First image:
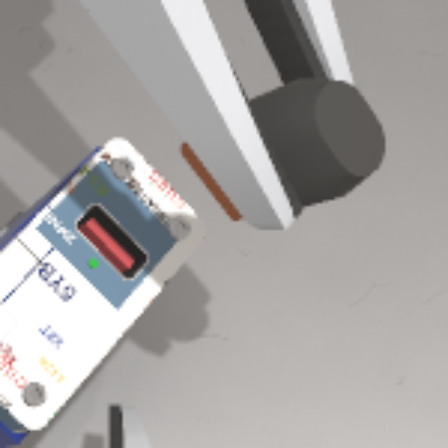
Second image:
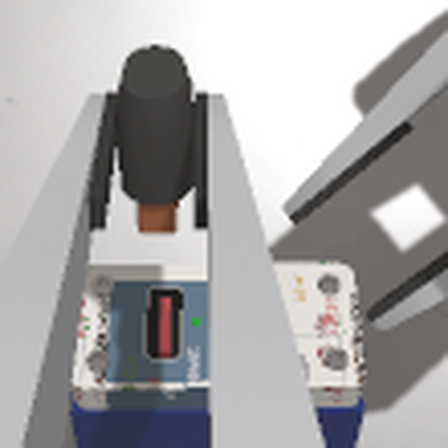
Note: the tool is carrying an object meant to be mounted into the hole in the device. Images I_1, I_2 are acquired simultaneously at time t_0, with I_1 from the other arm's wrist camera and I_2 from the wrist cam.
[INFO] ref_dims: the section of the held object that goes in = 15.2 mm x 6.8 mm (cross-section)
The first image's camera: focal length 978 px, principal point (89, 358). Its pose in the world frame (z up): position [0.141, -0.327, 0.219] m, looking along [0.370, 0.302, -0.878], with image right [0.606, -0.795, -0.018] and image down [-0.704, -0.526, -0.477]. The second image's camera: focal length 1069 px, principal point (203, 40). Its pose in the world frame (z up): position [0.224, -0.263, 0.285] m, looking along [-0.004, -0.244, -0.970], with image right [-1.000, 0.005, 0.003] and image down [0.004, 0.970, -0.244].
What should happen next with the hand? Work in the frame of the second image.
Swing the object's rear end 9° toward the viewer, pivoting on its tip. Then push it straight in.

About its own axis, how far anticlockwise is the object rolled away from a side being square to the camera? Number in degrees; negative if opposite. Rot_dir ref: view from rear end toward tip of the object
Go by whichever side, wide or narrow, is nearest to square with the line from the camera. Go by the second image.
-3
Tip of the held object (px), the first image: (217, 173)
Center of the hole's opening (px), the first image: (112, 242)
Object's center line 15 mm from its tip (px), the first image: (280, 152)
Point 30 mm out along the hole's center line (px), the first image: (183, 195)
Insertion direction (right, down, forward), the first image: [-0.38, 0.15, 0.91]
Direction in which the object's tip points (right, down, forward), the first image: [-0.49, 0.04, 0.87]
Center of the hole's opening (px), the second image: (164, 322)
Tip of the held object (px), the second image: (158, 202)
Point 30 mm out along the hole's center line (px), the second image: (160, 239)
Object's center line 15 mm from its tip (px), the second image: (156, 138)
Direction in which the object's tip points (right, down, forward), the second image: [0.00, 0.80, 0.60]
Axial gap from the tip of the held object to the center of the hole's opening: 41.6 mm
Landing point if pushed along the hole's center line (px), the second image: (165, 322)
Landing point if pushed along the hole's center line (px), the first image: (111, 242)
